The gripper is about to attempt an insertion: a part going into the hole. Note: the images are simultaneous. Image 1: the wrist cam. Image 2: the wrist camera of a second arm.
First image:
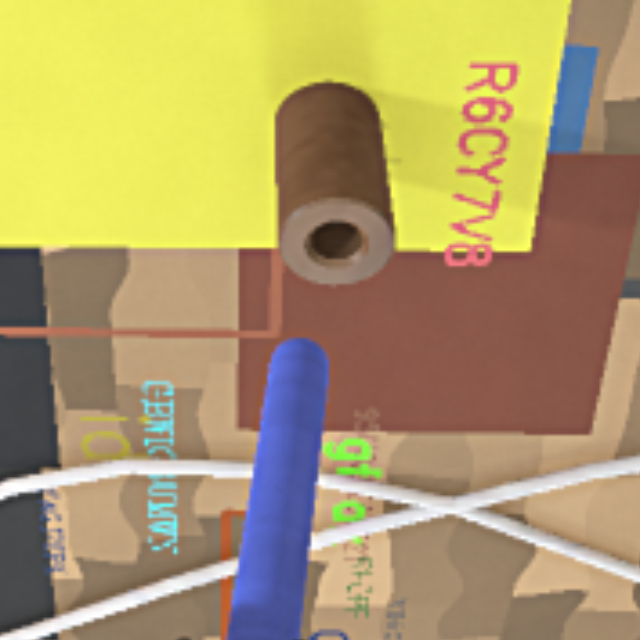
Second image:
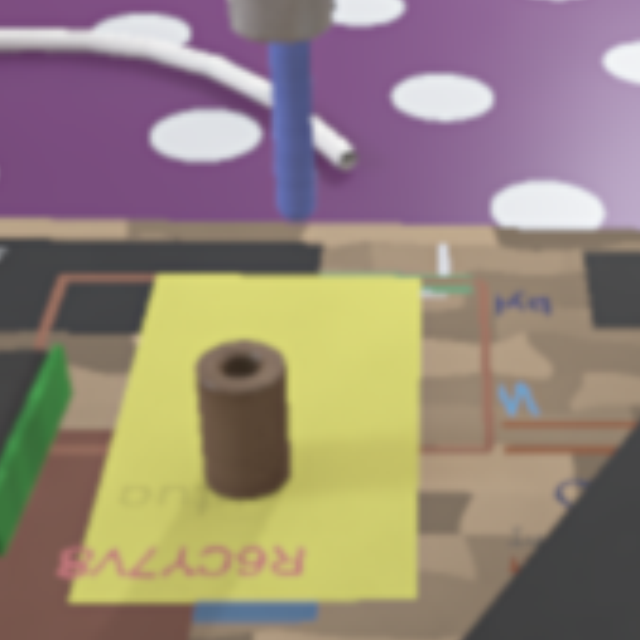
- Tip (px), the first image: (303, 345)
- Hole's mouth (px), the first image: (337, 244)
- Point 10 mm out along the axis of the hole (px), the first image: (342, 309)
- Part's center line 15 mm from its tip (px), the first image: (285, 477)
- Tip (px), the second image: (297, 220)
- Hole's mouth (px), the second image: (240, 363)
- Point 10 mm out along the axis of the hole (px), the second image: (236, 310)
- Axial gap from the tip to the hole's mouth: 23 mm
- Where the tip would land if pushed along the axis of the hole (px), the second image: (302, 345)
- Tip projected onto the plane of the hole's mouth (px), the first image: (295, 185)

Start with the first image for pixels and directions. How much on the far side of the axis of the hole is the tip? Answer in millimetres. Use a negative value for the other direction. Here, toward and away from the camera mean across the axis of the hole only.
-10

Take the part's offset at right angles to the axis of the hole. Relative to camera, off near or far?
Near

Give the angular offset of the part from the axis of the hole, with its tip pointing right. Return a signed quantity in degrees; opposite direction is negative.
8.2

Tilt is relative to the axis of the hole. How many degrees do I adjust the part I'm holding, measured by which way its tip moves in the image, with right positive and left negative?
-8.2°

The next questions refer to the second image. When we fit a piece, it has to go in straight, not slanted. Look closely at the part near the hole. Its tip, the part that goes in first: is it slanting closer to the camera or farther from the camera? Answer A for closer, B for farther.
A

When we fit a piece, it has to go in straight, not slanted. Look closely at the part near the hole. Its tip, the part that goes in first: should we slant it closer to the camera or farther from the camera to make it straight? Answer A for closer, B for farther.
B
